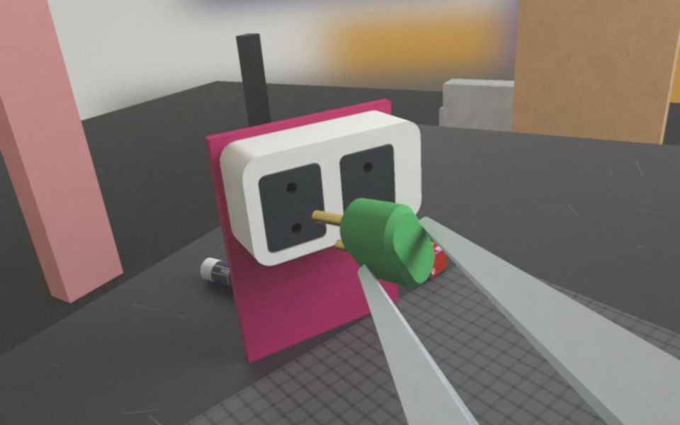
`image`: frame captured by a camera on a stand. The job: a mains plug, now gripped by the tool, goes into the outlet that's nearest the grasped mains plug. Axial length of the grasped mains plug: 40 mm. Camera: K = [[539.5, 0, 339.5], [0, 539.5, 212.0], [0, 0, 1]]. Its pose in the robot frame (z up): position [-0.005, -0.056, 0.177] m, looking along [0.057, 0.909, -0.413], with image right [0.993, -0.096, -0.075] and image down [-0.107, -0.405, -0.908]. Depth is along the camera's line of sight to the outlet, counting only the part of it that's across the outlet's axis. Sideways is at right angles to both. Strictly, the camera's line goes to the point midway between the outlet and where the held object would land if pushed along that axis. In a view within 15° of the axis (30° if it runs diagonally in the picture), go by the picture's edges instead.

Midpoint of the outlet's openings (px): [294, 208]
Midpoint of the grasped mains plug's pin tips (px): [326, 230]
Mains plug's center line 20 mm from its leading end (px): [368, 239]
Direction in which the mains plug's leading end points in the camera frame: [-0.77, -0.13, 0.63]
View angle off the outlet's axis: 32 deg
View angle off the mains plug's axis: 50 deg
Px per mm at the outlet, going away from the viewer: 2.0
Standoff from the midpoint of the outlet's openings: 29.3 mm
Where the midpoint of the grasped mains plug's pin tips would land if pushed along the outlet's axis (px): [293, 206]
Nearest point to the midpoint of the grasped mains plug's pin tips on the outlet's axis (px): [327, 232]
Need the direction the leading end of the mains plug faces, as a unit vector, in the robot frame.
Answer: [-0.71, 0.70, -0.08]
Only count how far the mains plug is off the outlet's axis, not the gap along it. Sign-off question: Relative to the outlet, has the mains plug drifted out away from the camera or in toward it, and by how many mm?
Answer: In toward the camera, 0.8 mm
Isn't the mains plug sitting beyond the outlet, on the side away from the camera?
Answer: No
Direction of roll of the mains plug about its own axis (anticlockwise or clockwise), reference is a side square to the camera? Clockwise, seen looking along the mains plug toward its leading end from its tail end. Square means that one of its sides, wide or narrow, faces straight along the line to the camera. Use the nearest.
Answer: Clockwise
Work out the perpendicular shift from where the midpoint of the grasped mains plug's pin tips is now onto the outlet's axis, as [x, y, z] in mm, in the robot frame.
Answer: [0.0, 0.0, -1.0]
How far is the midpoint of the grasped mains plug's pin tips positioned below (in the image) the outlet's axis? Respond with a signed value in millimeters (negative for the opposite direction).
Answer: -0.6
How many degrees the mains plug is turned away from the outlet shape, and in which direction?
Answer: 32° counterclockwise
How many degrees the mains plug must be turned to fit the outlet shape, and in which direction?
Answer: 32° clockwise
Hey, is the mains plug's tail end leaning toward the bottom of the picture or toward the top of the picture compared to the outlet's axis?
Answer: Up
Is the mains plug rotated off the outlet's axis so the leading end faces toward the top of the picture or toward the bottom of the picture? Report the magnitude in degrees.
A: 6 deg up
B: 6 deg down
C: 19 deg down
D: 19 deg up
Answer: C
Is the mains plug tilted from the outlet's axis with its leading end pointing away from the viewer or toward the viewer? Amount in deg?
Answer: 11 deg toward
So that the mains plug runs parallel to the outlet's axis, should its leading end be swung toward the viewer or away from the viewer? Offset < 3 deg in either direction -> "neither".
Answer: Away
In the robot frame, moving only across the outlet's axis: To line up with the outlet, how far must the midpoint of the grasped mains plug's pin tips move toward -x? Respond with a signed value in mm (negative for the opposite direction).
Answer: 0.0
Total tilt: 22 deg
